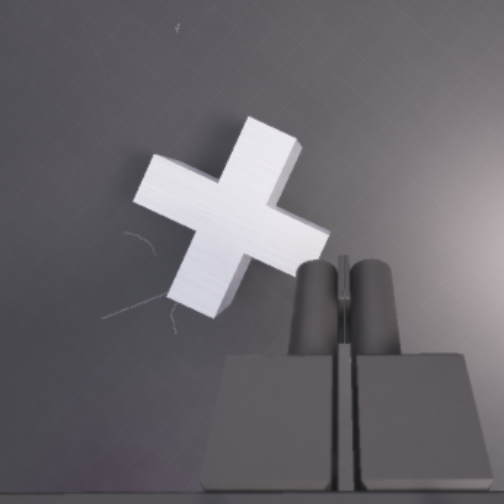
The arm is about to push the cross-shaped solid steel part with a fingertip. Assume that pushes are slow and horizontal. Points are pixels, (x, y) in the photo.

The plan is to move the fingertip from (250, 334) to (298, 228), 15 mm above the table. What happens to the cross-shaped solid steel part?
It slides, and turns counterclockwise by about 25° (seen from above).

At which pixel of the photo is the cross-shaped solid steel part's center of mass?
(238, 217)
